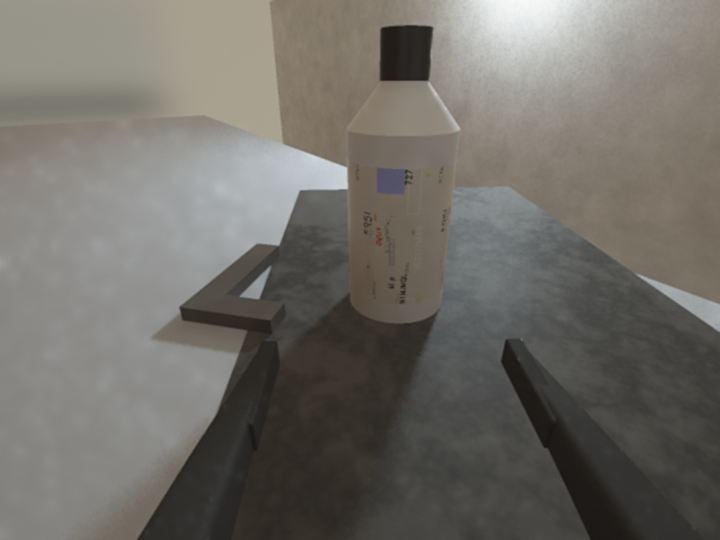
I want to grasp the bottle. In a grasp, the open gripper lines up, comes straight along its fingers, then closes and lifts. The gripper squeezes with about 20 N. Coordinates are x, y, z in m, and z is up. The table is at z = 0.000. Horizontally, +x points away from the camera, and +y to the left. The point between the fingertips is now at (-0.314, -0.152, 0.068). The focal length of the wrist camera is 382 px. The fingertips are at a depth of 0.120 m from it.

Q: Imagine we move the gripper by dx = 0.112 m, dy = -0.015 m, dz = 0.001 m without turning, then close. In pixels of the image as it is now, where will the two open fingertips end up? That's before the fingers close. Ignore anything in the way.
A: (342, 224) and (464, 223)

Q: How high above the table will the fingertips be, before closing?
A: 0.068 m

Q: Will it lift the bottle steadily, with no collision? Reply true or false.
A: false
